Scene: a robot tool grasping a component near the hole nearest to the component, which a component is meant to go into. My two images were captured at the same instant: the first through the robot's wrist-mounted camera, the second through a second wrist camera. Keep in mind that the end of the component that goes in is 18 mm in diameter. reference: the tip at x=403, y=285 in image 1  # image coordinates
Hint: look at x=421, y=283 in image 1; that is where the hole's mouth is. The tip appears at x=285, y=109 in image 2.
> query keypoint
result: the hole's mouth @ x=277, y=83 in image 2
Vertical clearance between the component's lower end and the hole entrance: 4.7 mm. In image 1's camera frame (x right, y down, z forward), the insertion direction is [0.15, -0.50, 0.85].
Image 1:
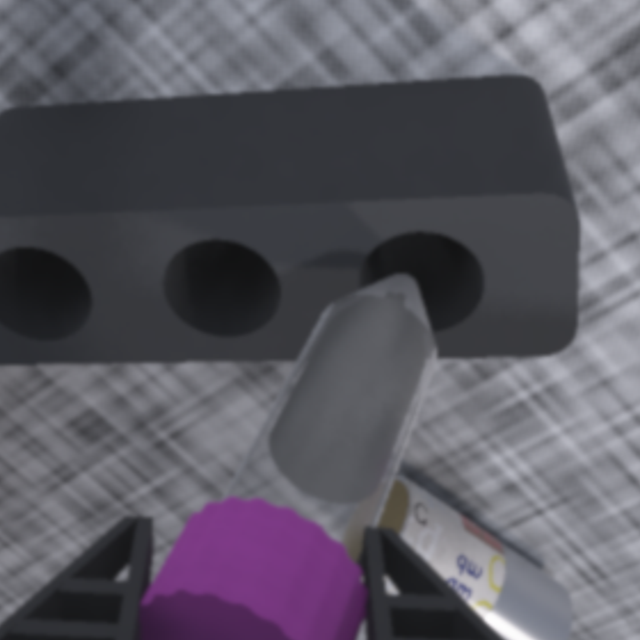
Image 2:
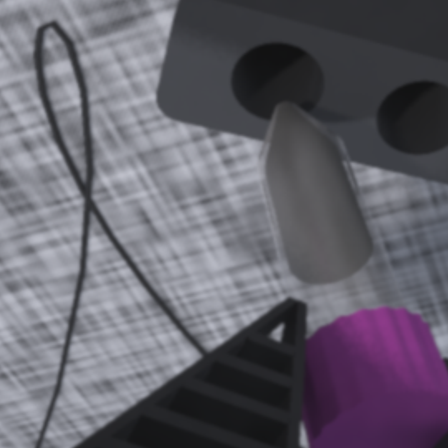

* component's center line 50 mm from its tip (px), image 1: x=301, y=509
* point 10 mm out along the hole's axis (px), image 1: x=422, y=320
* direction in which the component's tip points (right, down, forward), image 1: [0.39, -0.47, 0.79]
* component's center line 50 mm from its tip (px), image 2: x=345, y=299
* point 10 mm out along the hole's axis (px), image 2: x=275, y=109
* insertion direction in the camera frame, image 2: [-0.02, -0.53, 0.84]
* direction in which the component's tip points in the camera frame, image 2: [-0.25, -0.60, 0.76]
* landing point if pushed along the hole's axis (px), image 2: x=286, y=97
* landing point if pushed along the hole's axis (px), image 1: x=403, y=268
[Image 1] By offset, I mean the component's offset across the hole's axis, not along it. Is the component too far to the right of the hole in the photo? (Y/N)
N
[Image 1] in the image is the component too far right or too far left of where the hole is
too far left
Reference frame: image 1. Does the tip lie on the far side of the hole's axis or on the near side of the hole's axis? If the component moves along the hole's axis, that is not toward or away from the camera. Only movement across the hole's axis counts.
near side
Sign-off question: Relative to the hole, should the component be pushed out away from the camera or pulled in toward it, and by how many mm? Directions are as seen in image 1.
Out away from the camera, 3 mm
